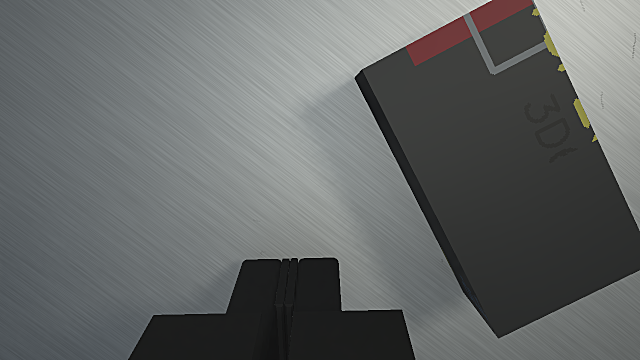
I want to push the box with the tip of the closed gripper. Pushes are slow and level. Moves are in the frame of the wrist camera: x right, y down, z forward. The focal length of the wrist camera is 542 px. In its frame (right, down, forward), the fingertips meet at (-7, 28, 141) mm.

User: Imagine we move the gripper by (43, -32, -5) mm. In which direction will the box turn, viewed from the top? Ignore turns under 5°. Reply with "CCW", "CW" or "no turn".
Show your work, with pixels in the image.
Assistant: The push goes from (291, 287) to (461, 164).
In the image, it goes mostly right.
The center of mass is at (489, 161). Projected to the push's height, it's at (478, 157).
The push's line passes through the center of mass.
Pushing right, through the center of mass, slides it with almost no turn.
Answer: no turn
